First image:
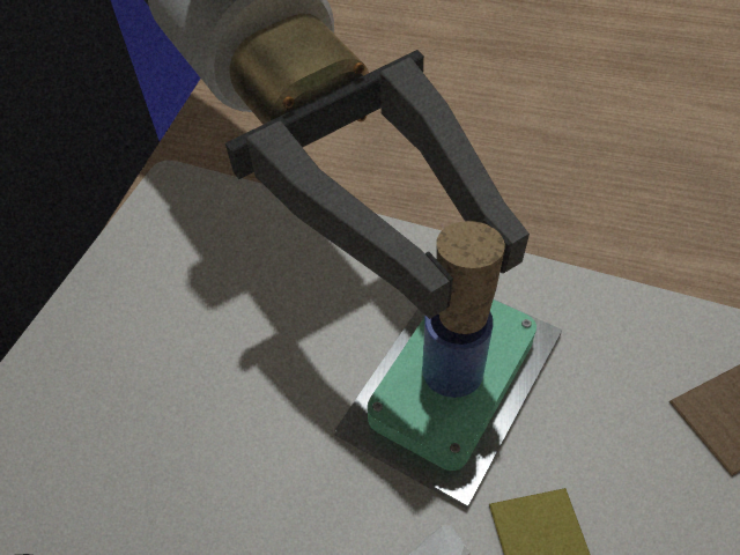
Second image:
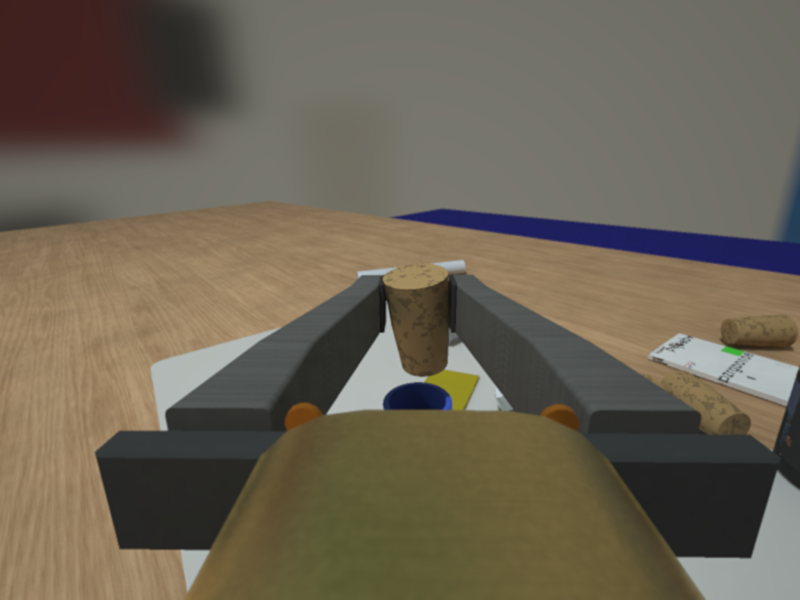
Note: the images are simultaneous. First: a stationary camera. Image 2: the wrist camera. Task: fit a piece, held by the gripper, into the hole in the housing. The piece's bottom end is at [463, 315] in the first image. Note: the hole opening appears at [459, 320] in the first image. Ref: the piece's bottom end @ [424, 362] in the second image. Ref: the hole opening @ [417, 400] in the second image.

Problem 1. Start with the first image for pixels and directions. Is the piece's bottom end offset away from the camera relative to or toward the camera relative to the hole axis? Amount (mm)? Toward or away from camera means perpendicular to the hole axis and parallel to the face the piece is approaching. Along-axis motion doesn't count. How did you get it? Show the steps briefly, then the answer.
The first image: tip at [463, 315], hole at [459, 320]
The second image: tip at [424, 362], hole at [417, 400]
Let g be the gap along the axis, d the offset away from the first image's camera, and s the offset to the right in the first image
s ≈ 1.4 mm
In the first image it looks 2.1 mm out along the axis: 0.56 g + 0.83 d = 2.1
In the second image it looks 14.7 mm out along the axis: 0.82 g - 0.41 d + 0.39 s = 14.7
Solving: g = 13.9 mm, d = -6.8 mm
=> toward, 6.8 mm
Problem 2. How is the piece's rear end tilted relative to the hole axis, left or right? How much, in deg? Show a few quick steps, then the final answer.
Tip at [463, 315]
30 mm back along its center line: [468, 260]
If it were straight, that would be at [469, 268]
The difference has a component of 1.5 px left
At about 2.81 px/mm, that's 1.5 / 2.81 = 0.5 mm
Its rear end leans asin(0.5 / 30) = 1° that way, so its tip points right
=> left, 1°
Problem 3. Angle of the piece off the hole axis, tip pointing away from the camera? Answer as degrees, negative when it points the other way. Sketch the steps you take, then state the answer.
If it were straight, the piece would be seen about 35° from end-on
It's seen about 41° from end-on
Its rear end leans 41 - 35 = 6° away from the camera, so its tip points toward the camera
=> -6
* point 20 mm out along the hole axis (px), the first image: [462, 291]
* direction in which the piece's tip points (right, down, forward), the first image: [0.03, 0.68, 0.73]
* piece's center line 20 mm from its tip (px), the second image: [420, 319]
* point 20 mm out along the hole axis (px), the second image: [415, 356]
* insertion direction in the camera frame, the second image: [0.05, 0.94, 0.33]
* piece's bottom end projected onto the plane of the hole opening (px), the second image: [425, 391]
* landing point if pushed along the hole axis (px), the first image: [460, 334]
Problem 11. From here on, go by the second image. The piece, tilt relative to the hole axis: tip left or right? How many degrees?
right, 4°
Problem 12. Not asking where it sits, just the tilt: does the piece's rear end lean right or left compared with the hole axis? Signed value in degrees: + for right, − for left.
-4
